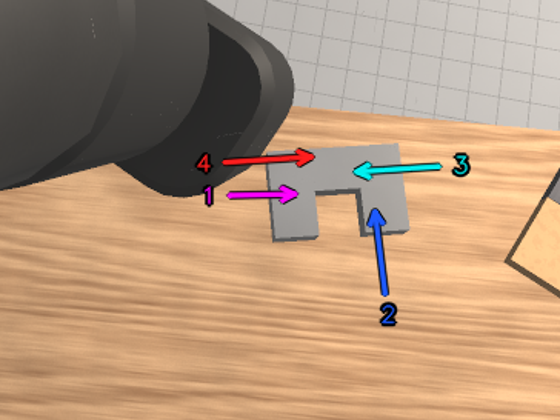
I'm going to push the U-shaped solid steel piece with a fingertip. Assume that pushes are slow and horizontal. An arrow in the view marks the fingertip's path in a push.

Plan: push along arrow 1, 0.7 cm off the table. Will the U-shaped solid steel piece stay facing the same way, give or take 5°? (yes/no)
yes
